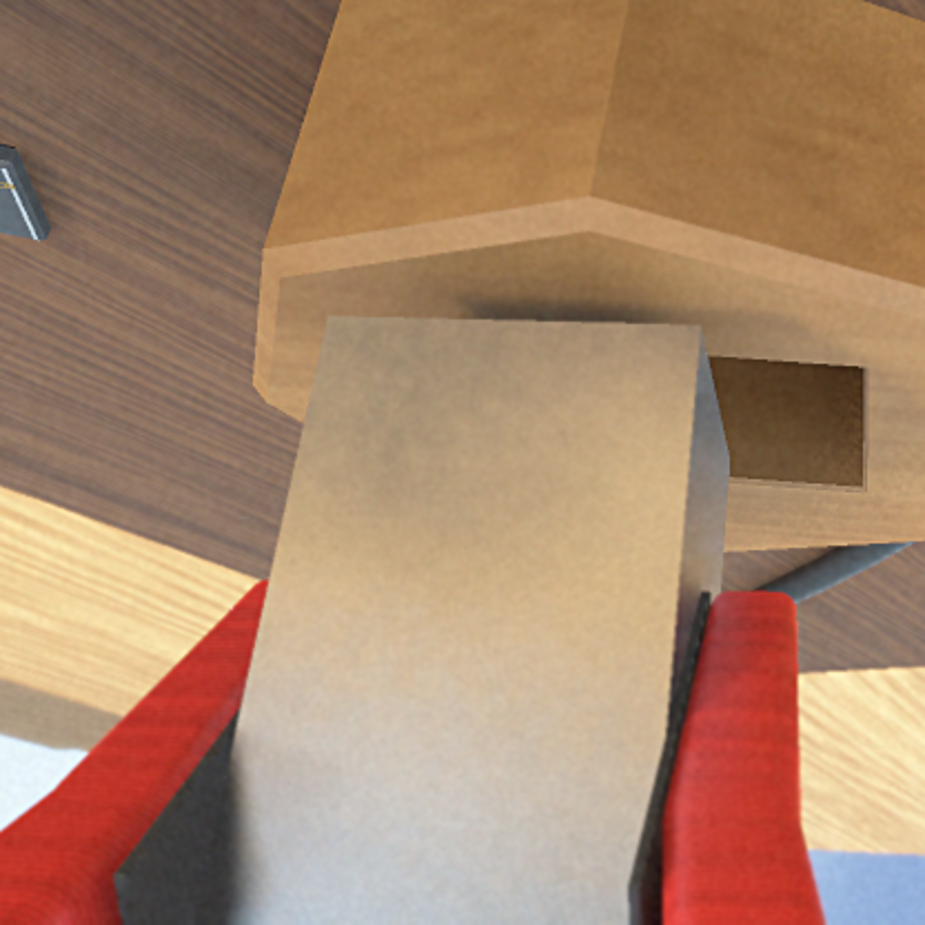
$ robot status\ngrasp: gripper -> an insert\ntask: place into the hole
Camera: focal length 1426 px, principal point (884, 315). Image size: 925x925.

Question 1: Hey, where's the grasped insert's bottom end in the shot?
(550, 395)
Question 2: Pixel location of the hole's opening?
(705, 424)
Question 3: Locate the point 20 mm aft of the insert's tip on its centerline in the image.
(519, 620)
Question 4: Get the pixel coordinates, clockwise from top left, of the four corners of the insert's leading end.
(327, 315), (700, 325), (730, 460), (427, 453)
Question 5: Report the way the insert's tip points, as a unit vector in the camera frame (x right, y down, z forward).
[0.02, -0.89, 0.45]
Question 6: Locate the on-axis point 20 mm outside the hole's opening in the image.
(677, 619)
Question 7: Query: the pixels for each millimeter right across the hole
9.9
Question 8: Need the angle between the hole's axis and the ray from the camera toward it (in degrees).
68
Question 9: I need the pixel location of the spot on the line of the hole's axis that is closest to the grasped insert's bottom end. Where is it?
(697, 480)
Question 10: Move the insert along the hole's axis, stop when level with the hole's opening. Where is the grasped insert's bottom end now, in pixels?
(562, 334)
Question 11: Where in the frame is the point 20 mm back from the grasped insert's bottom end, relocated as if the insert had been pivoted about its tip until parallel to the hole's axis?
(505, 620)
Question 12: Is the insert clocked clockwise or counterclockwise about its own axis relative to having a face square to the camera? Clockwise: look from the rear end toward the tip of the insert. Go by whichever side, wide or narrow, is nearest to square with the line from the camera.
Counterclockwise
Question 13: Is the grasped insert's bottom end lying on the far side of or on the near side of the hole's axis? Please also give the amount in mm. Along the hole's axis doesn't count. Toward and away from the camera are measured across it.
16.1 mm to the near side
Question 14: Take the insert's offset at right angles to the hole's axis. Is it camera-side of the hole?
Yes.
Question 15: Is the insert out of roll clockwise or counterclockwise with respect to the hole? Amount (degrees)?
0°
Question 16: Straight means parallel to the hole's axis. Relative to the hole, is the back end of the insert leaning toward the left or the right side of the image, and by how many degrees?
Toward the right side, 3 degrees
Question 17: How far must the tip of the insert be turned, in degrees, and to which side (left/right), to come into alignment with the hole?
3 degrees, right
